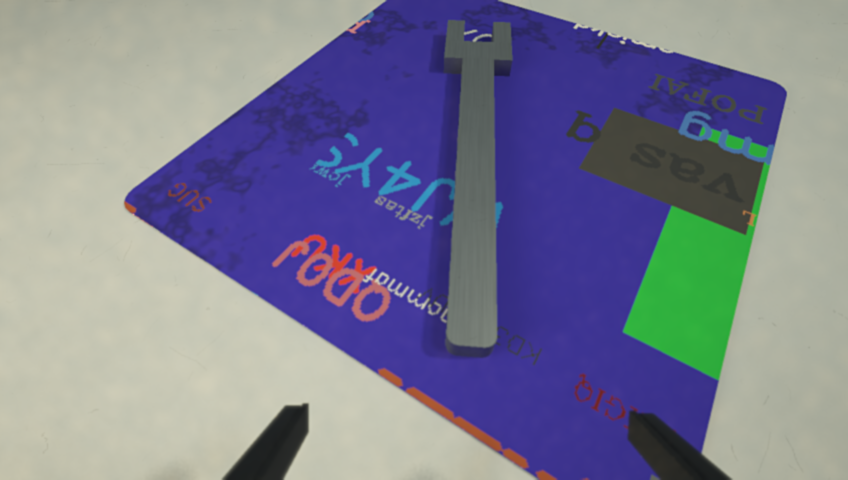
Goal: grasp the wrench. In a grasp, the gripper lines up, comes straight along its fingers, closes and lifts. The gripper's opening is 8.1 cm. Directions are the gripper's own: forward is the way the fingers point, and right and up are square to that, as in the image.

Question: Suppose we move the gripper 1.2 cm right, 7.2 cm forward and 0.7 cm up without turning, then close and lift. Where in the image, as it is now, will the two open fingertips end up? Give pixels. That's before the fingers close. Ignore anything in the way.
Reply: (385, 316) and (578, 320)

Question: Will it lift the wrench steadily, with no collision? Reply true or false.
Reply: false

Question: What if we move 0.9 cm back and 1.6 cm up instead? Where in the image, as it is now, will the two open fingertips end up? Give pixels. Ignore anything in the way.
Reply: (298, 369) and (648, 377)

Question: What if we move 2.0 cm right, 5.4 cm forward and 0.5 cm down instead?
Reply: (401, 361) and (615, 366)

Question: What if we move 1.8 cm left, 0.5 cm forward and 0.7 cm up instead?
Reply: (249, 380) and (553, 386)

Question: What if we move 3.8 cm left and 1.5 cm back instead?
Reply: (121, 447) and (486, 456)
